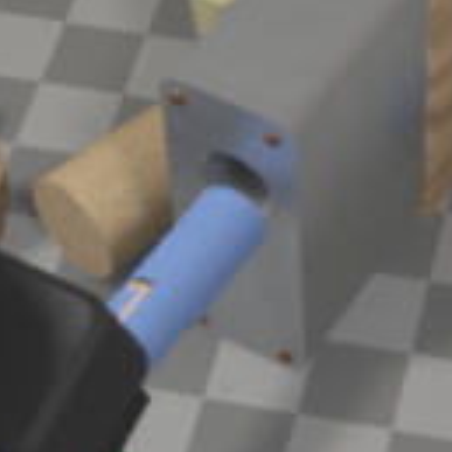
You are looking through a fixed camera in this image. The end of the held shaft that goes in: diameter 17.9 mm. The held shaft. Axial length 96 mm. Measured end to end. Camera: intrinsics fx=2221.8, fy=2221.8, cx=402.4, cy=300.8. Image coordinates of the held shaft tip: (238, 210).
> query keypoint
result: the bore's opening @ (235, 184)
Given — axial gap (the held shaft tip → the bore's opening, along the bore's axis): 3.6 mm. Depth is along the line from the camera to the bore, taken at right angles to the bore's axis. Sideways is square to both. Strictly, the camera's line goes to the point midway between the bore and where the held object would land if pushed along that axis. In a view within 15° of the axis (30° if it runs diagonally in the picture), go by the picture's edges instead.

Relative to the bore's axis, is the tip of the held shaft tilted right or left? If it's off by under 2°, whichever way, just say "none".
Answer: none

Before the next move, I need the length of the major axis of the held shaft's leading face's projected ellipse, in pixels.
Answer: 60 px

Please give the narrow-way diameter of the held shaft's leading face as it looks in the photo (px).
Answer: 32 px

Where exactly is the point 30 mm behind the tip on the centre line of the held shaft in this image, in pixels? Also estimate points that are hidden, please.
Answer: (167, 296)

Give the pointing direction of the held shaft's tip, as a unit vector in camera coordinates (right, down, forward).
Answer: [0.49, -0.67, 0.56]

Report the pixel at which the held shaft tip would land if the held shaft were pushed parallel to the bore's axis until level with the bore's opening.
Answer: (246, 200)
